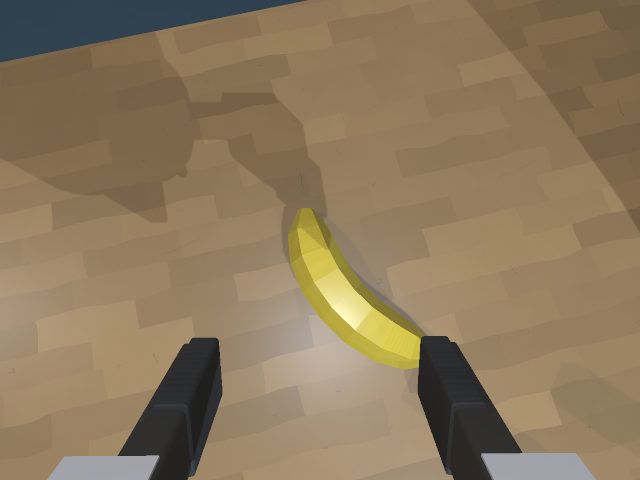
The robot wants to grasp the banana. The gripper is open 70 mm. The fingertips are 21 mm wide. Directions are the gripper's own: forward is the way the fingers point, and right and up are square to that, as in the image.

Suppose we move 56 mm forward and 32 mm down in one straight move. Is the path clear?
Yes

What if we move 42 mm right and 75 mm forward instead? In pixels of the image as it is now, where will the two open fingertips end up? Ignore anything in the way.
(333, 287) and (469, 286)

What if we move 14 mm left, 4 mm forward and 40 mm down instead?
(192, 454) and (373, 452)

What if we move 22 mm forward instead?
(232, 337) and (406, 336)
